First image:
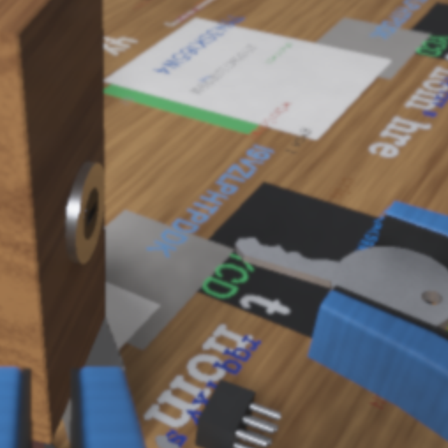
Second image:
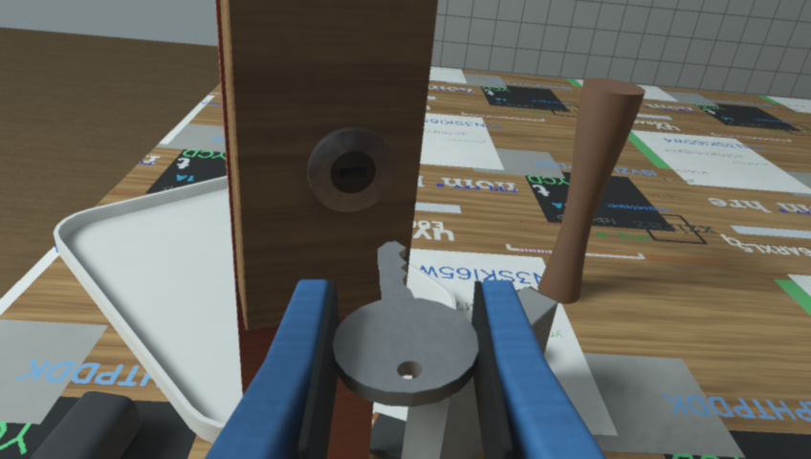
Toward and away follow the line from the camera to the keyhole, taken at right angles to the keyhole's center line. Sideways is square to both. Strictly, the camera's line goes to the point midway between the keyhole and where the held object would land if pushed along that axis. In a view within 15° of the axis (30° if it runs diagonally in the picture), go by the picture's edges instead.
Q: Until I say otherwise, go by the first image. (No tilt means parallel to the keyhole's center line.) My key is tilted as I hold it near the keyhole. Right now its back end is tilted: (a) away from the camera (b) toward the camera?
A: b
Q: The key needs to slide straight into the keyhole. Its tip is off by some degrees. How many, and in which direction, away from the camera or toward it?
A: 11.9 degrees, away from the camera.
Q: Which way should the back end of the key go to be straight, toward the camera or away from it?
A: Away from the camera, by 11.9°.
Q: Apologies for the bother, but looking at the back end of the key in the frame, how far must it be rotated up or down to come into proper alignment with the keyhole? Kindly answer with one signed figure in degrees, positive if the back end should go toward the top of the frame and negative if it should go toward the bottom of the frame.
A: +7.5°
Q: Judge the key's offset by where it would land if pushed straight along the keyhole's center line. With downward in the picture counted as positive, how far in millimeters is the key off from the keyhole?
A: +2.0 mm
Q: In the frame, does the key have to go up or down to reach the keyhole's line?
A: It has to go up in the frame.
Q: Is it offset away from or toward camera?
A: Away
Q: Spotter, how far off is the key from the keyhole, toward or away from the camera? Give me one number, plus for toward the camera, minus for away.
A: -1.5 mm
